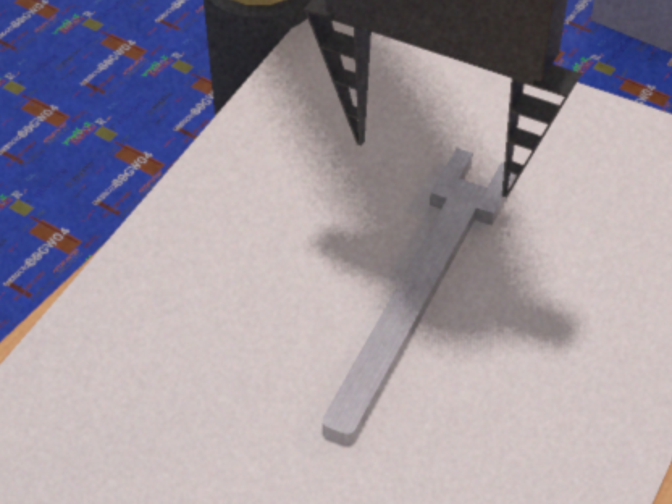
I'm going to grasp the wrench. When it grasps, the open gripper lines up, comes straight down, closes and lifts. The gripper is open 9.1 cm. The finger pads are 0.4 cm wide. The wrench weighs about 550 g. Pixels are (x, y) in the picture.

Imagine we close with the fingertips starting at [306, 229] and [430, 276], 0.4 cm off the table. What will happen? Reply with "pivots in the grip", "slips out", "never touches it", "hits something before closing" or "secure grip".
hits something before closing
